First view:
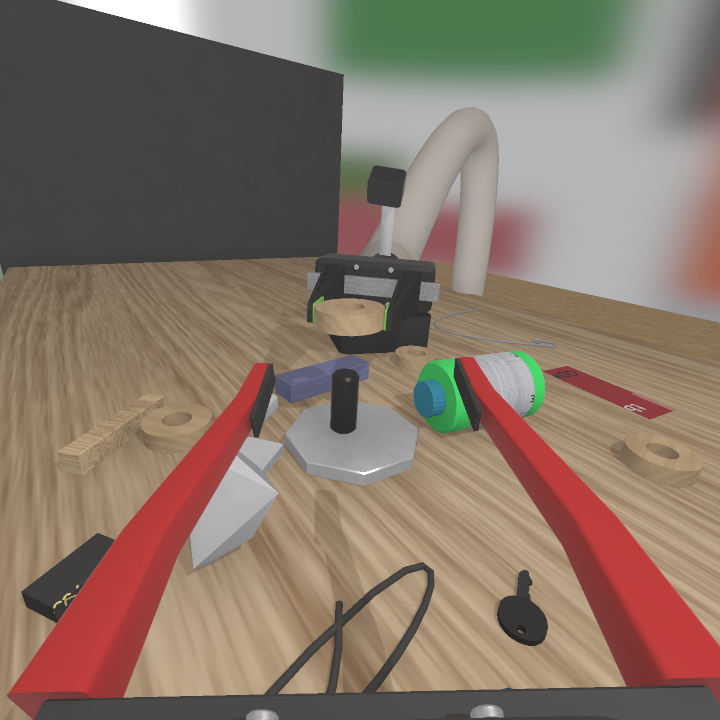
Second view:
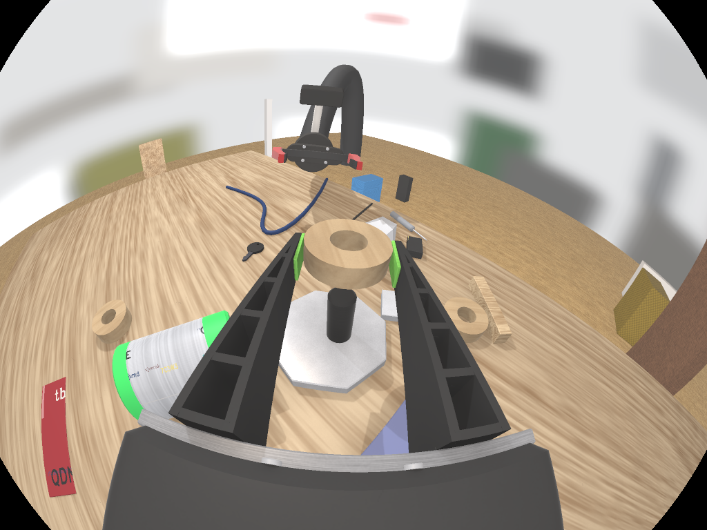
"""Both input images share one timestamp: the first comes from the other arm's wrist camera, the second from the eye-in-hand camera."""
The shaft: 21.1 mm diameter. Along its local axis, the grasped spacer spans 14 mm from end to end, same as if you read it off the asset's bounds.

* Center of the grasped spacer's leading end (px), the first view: (349, 325)
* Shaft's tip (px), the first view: (345, 373)
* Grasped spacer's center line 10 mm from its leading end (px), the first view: (349, 312)
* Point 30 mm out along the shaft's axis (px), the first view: (347, 335)
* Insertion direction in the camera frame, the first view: [-0.06, 0.93, 0.37]
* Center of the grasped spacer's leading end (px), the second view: (346, 260)
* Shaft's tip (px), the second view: (342, 294)
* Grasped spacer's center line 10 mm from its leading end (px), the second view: (348, 246)
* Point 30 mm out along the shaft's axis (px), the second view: (345, 260)
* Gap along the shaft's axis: 35.4 mm
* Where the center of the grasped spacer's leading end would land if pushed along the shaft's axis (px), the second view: (342, 301)
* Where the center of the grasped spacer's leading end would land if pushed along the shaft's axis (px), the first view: (347, 369)
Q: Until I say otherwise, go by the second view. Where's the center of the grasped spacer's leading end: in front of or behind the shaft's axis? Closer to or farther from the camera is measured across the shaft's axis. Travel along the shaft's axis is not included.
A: In front
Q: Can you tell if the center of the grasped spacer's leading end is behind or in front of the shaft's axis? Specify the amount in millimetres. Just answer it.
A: 6.6 mm in front
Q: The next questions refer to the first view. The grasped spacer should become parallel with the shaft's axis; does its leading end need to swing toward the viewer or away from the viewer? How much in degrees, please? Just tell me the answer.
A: 0°
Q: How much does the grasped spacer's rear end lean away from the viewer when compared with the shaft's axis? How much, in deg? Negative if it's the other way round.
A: 0
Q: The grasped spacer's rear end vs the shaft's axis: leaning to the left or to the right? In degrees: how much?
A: 2° left
